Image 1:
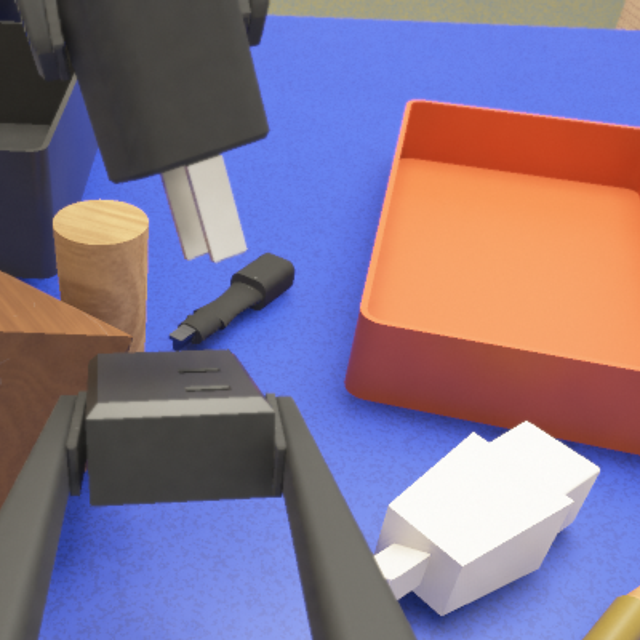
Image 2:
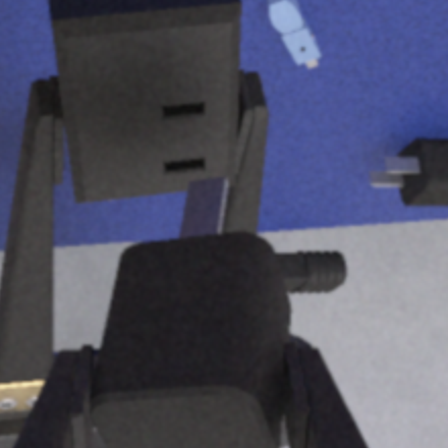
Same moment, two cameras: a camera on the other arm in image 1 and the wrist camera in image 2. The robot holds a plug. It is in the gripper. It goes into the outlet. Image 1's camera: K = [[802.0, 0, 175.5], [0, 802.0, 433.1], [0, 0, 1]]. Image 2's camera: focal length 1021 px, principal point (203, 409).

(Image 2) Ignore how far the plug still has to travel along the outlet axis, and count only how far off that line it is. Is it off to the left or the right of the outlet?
right

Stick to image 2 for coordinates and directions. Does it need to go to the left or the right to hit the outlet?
left

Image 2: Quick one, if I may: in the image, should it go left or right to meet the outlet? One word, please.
left

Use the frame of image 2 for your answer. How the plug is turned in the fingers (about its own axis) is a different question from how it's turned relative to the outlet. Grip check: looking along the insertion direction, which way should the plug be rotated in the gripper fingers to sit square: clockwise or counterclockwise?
Clockwise

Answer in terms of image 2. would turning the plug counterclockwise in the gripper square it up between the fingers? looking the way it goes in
no

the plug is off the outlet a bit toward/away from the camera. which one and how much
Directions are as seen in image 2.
toward, 2.3 mm

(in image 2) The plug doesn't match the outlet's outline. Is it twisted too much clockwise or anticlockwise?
anticlockwise

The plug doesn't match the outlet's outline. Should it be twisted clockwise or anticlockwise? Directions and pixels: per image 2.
clockwise

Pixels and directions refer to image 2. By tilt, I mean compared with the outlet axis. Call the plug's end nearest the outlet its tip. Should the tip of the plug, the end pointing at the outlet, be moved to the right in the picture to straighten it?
No

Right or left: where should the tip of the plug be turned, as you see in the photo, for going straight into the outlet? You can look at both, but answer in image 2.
left
